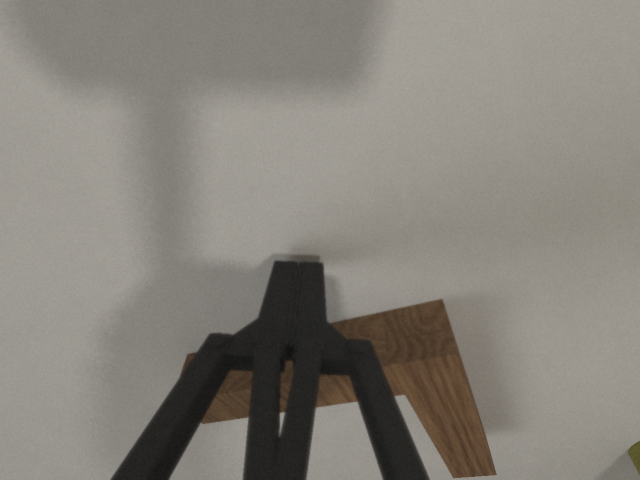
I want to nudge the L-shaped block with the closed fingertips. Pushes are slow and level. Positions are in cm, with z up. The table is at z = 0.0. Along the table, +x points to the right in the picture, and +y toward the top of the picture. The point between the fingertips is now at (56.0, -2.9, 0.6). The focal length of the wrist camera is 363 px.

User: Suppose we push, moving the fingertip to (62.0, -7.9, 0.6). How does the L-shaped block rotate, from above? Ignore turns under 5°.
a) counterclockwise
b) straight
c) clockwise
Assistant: c
